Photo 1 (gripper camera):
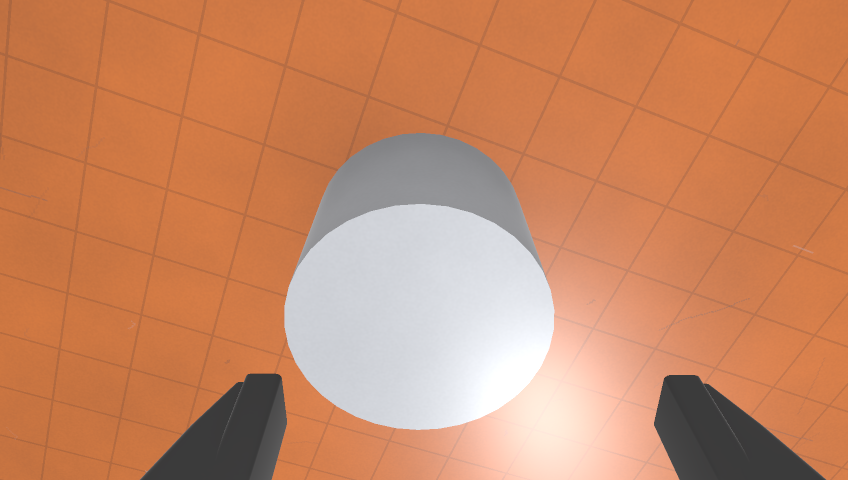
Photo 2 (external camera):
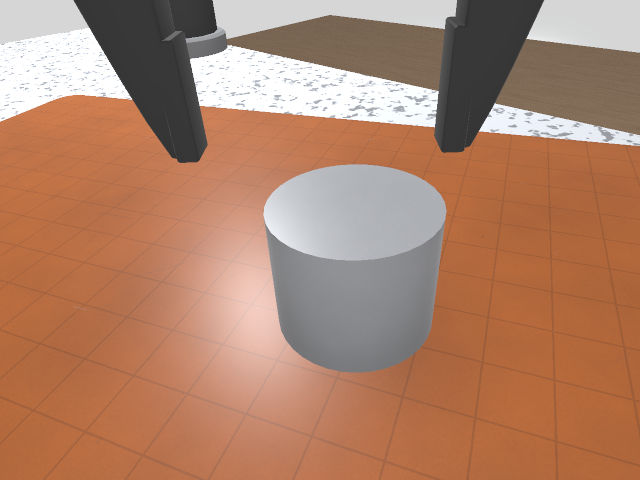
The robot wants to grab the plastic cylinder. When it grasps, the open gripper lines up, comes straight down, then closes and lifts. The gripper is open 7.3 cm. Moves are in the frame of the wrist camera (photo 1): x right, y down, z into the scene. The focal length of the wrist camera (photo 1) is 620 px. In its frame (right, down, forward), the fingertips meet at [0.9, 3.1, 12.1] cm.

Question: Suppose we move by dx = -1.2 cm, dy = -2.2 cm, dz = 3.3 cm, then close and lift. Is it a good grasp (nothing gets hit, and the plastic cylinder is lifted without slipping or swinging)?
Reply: Yes.

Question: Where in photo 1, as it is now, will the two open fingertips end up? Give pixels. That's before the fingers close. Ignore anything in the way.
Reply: [265, 274] and [559, 276]
